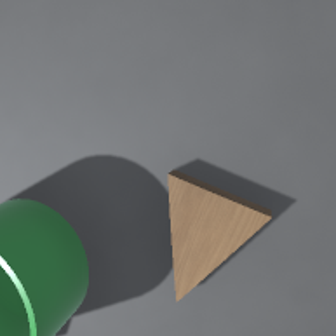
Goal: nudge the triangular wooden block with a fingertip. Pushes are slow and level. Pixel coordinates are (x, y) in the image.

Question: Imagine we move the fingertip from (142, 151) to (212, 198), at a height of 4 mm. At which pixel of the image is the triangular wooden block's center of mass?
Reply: (206, 229)

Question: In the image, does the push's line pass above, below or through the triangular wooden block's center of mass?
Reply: Above it

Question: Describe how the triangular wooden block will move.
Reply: It slides, and turns clockwise by about 40° (seen from above).
